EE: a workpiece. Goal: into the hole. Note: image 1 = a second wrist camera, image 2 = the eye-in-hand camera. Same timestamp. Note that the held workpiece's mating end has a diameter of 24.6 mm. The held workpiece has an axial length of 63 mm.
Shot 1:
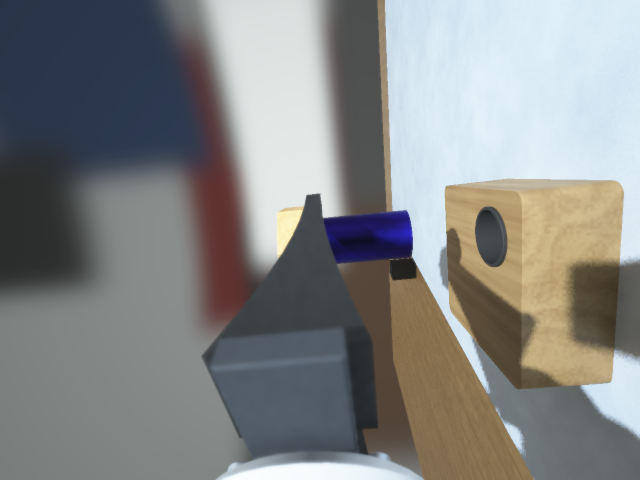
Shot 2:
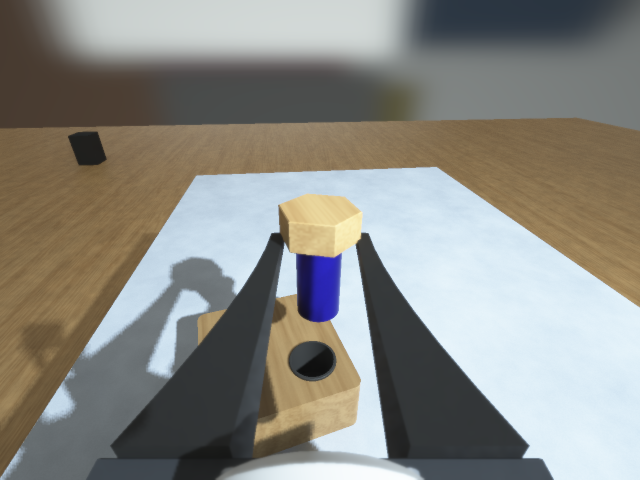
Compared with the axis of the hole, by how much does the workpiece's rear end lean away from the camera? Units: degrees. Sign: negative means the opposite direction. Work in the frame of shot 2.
+1
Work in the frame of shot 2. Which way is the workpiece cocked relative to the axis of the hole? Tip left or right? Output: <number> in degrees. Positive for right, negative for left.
-1
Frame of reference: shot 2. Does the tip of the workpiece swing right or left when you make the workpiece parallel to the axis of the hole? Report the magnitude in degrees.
right, 1 degree
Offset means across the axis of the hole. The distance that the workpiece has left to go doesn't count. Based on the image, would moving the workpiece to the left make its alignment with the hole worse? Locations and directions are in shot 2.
No
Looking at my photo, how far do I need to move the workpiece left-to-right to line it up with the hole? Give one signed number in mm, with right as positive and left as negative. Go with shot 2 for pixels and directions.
-3.5 mm
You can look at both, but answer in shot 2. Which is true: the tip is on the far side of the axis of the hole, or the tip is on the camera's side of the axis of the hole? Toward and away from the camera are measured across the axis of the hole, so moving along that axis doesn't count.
far side
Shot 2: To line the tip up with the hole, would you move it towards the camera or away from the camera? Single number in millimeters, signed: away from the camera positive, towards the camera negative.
-5.1
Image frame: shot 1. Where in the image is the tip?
(407, 234)
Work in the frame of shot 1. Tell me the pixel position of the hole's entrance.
(487, 237)
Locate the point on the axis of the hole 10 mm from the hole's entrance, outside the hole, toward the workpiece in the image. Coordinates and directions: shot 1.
(466, 239)
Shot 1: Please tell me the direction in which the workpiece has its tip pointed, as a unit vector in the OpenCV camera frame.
[0.99, -0.09, -0.08]
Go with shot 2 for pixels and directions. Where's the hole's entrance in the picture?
(312, 358)
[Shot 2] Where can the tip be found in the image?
(318, 307)
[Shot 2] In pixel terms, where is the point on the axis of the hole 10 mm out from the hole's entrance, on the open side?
(312, 347)
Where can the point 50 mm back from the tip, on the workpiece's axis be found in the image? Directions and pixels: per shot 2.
(319, 232)
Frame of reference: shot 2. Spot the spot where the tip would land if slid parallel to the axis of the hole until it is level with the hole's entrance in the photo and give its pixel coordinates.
(318, 352)
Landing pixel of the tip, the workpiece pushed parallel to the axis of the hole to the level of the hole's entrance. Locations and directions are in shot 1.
(484, 226)
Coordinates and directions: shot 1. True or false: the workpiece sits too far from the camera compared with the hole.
True
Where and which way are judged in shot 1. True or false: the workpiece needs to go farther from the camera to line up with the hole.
False
